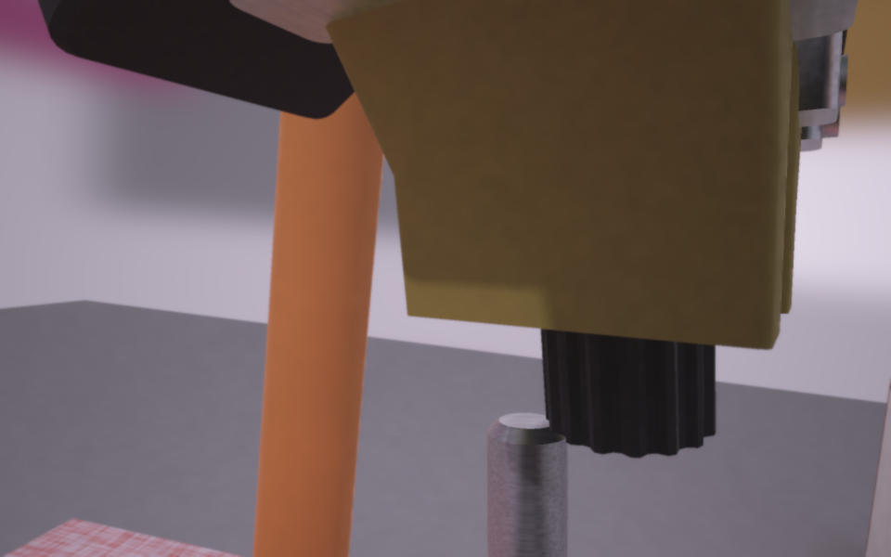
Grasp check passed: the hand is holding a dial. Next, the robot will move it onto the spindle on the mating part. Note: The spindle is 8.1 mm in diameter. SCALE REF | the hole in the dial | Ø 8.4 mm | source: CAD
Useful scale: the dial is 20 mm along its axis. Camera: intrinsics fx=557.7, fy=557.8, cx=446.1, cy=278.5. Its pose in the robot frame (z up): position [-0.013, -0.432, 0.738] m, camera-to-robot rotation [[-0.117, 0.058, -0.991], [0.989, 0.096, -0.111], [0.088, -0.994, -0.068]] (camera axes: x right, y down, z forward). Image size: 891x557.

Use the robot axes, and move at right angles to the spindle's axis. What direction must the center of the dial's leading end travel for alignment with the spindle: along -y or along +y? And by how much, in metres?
0.0092 m -y
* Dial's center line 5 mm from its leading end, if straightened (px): (627, 365)
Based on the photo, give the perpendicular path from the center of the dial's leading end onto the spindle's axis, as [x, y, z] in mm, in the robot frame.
[-3.4, -9.2, -1.0]
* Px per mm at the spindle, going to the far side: 2.8
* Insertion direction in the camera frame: [0.00, 1.00, 0.03]
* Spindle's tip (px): (527, 420)
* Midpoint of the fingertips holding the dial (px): (627, 310)
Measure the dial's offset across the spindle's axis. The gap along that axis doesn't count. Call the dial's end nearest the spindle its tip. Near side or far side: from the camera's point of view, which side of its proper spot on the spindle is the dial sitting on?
Near side
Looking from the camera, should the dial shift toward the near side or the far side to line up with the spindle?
Far side
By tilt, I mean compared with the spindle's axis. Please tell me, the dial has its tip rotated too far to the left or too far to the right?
Too far to the right.
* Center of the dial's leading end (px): (627, 418)
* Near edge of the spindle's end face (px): (524, 428)
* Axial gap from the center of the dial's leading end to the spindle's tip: 0.0014 m
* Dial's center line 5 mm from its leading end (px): (625, 367)
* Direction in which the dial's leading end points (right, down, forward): [0.09, 0.98, 0.16]
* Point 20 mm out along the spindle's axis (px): (526, 222)
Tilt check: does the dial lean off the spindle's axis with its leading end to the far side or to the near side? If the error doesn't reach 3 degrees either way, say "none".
Far side
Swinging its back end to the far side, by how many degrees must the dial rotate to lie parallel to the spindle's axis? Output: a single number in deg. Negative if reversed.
9
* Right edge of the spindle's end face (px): (555, 422)
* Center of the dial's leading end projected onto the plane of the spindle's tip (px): (627, 433)
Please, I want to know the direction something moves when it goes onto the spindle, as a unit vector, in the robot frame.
[0.03, 0.10, -0.99]
